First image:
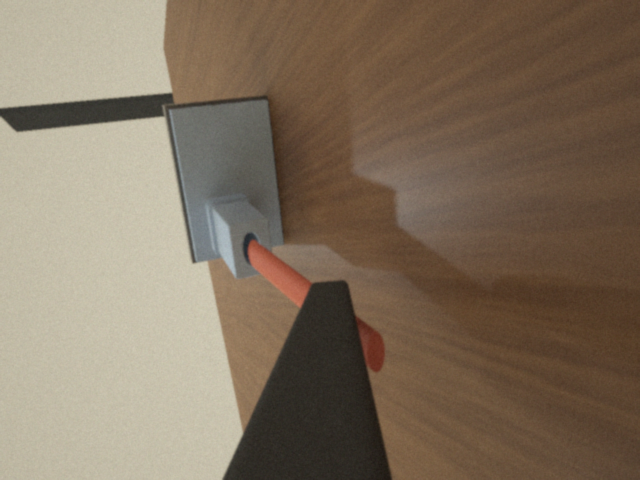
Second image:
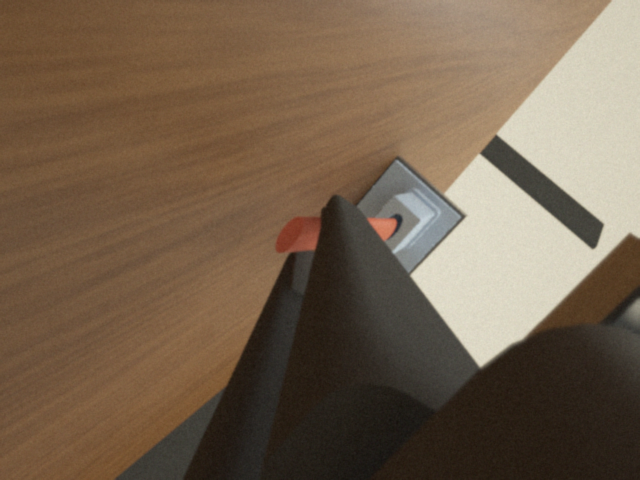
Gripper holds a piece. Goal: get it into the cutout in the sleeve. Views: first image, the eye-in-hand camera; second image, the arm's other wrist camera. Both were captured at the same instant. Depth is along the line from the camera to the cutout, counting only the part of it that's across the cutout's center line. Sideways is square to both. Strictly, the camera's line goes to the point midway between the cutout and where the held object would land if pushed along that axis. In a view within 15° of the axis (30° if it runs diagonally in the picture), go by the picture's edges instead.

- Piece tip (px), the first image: [255, 254]
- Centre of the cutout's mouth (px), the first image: [252, 249]
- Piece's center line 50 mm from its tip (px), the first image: [306, 295]
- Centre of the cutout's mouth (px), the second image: [389, 227]
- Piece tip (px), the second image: [386, 230]
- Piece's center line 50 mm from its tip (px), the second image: [345, 232]
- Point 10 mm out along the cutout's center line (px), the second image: [384, 229]
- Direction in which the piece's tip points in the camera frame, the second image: [0.44, -0.03, 0.90]
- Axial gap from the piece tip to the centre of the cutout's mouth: 8.8 mm
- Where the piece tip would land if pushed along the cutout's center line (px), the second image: [390, 228]
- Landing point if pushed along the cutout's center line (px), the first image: [250, 248]
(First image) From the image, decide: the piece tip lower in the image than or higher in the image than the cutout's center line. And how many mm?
Higher, 0.2 mm
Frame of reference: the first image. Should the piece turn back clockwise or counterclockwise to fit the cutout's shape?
clockwise
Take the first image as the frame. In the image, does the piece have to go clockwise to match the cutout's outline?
Yes.
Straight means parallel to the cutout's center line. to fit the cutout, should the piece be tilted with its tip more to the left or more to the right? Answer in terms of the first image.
right
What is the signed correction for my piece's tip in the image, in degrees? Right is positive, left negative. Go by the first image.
6.9°
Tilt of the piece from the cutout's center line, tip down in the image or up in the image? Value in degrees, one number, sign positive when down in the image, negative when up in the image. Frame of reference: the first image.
-1.0
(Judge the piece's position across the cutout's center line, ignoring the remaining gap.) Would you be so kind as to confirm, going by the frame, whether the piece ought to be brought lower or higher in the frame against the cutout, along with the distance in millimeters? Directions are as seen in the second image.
Higher, 0.8 mm
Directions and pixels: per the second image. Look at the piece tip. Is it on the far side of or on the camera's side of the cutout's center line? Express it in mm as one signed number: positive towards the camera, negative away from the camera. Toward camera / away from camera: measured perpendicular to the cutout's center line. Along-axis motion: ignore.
0.0
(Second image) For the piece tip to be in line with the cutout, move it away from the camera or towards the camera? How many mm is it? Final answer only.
0.0 mm
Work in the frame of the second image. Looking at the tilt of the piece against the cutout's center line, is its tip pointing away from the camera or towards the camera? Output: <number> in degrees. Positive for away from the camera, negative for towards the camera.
-1.3
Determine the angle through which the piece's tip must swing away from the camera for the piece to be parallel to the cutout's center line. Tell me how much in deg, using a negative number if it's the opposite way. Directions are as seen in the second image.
1.3
